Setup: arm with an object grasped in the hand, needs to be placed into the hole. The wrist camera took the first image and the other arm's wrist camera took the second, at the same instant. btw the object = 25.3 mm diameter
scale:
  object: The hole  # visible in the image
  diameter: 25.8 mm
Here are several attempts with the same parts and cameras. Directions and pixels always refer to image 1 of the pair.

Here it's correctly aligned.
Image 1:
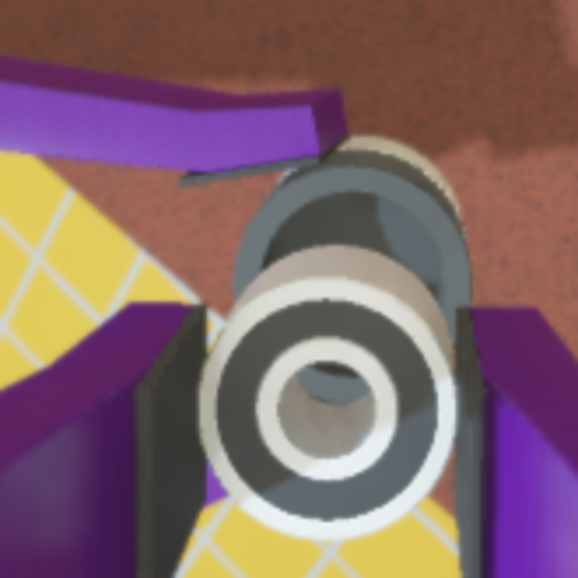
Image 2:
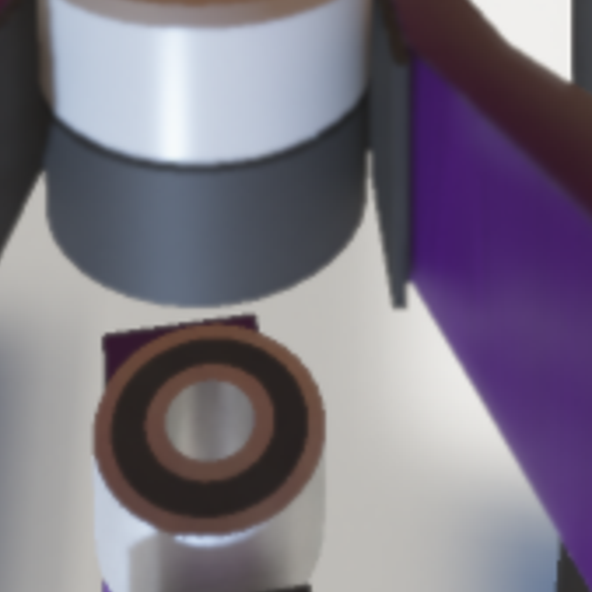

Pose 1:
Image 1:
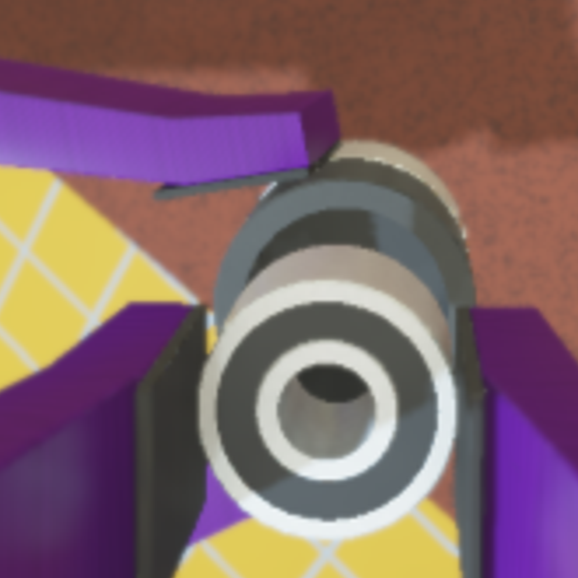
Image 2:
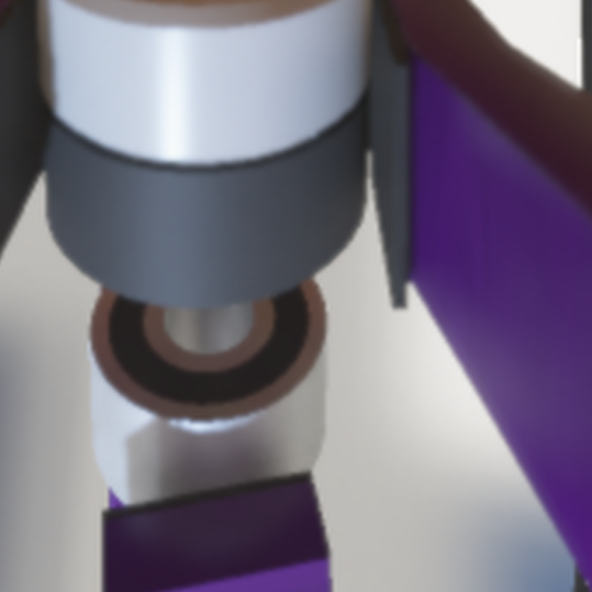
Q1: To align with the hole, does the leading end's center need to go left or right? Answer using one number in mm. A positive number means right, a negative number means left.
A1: -0.2
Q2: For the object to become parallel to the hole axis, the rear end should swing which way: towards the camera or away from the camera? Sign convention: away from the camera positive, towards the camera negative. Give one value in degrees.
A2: 0
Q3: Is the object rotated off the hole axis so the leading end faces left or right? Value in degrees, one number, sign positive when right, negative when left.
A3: 0

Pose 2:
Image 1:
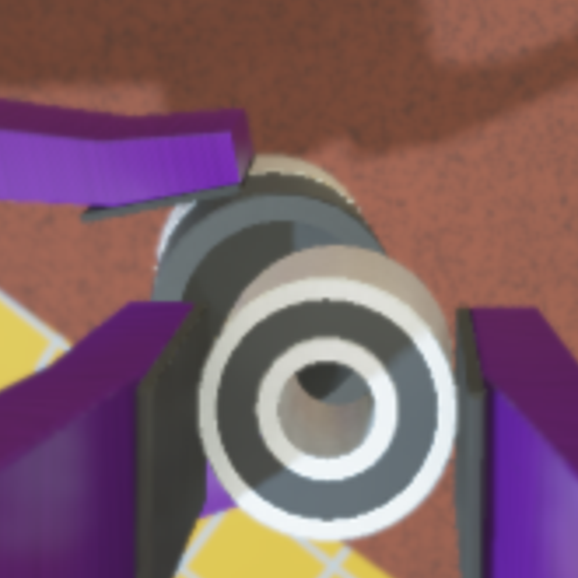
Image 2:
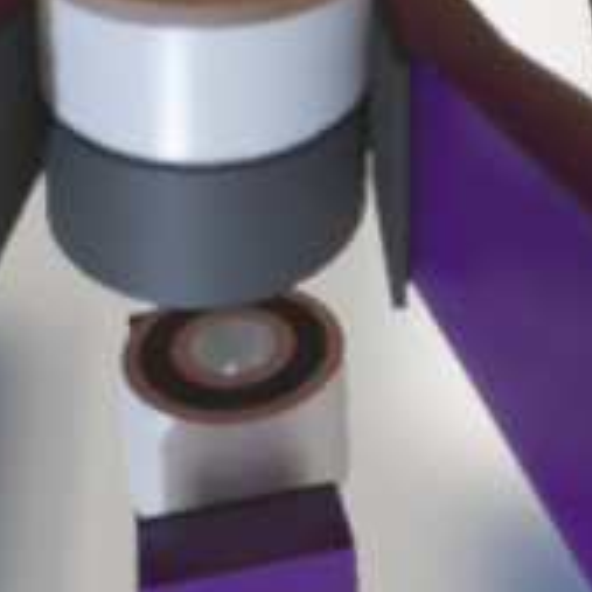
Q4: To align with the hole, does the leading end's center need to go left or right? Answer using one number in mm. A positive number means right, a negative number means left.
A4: -5.3
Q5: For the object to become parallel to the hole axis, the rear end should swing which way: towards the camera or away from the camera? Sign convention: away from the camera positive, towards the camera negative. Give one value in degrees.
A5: 4
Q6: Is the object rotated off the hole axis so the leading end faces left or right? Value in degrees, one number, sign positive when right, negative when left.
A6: 11

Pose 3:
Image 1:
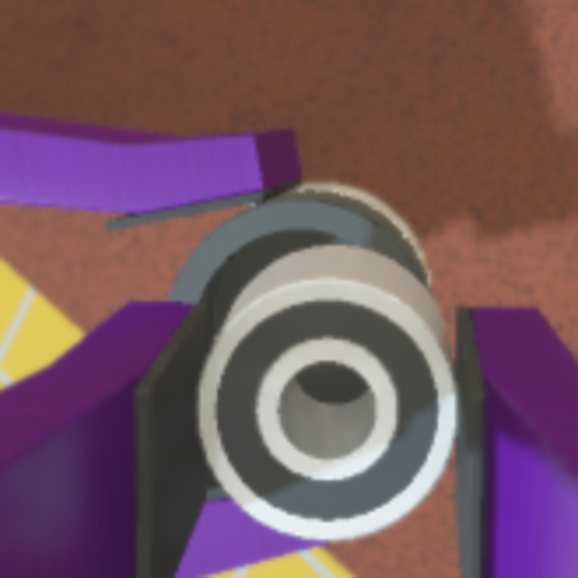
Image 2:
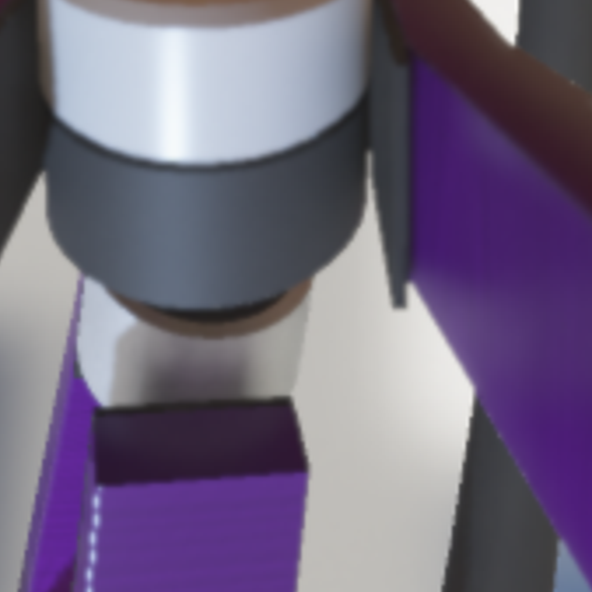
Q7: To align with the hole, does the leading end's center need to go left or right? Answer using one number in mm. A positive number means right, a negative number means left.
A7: -5.4
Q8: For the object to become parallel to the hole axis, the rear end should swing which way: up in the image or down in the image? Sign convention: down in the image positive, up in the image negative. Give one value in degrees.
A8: -8
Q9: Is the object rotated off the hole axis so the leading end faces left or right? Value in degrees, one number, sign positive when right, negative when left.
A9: -1
